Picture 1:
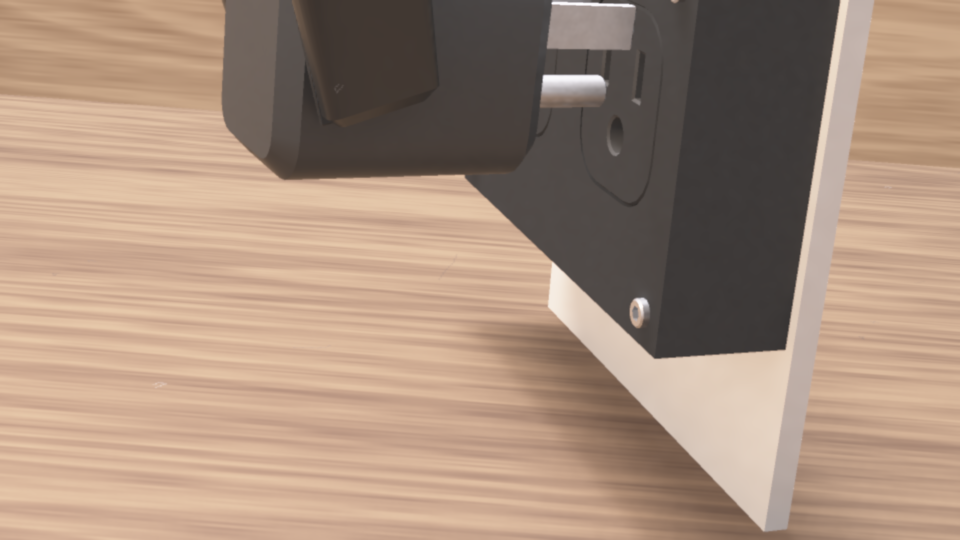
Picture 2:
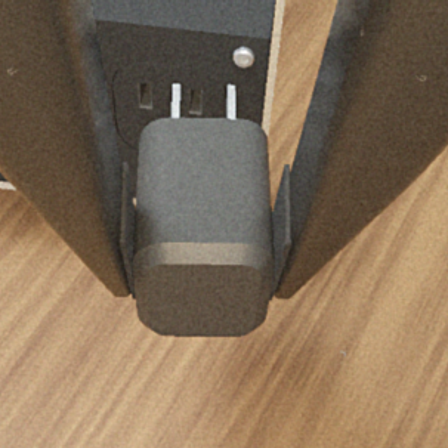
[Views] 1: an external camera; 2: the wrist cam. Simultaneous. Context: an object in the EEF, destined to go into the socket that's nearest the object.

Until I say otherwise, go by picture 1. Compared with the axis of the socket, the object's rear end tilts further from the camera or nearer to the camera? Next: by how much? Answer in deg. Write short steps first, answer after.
If it were straight, the object would be seen about 66° from end-on
It's seen about 58° from end-on
Its rear end leans 66 - 58 = 8° nearer to the camera, so its tip points further from the camera
Answer: Nearer, 8 degrees

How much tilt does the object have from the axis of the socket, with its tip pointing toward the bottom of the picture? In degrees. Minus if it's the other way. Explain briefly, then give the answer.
Tip at (605, 53)
50 mm back along its center line: (289, 48)
If it were straight, that would be at (275, 51)
The difference has a component of 1.5 px toward the top of the picture
At about 7.38 px/mm, that's 1.5 / 7.38 = 0.2 mm
Its rear end leans asin(0.2 / 50) = 0° that way
Answer: 0

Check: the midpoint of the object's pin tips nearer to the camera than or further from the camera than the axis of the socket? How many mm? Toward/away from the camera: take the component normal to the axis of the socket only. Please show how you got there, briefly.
Picture 1: tip at (605, 53), socket at (618, 99)
Picture 2: tip at (203, 111), socket at (170, 114)
Let g be the gap along the axis, d the offset away from picture 1's camera, and s the offset downward in picture 1
s ≈ -7.2 mm
In picture 1 it looks 2.0 mm out along the axis: 0.91 g + 0.41 d + 0.01 s = 2.0
In picture 2 it looks 7.5 mm across the axis (right is positive): -0.92 d + 0.39 s = 7.5
Solving: g = 7.3 mm, d = -11.2 mm
Answer: Nearer, 11.2 mm

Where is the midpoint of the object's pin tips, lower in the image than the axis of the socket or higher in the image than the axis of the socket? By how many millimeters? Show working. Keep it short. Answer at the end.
Tip at (605, 53), socket at (618, 99)
Gap along the axis ≈ 7.3 mm
Pushed straight in, it lands at (649, 53)
Its miss has a component of 46.3 px toward the top of the picture
Scale that way ≈ 6.45 px/mm
Offset = 46.3 / 6.45 = 7.2 mm
Answer: Higher, 7.2 mm
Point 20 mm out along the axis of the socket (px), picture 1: (501, 100)
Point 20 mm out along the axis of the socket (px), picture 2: (157, 173)
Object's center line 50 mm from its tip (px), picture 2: (202, 280)
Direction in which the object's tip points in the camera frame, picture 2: [0.00, -0.86, 0.51]
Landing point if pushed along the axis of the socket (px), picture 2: (207, 89)

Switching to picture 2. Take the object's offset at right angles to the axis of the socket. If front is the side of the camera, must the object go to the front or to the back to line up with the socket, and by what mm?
To the back, 10.8 mm.

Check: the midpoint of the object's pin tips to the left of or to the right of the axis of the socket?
Right

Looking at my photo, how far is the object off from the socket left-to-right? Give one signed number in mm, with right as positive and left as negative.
+7.8 mm

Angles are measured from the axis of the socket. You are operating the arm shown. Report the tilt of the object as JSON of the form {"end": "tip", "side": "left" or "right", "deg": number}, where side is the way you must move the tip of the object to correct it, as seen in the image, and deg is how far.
{"end": "tip", "side": "right", "deg": 8}

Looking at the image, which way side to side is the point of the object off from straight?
Left
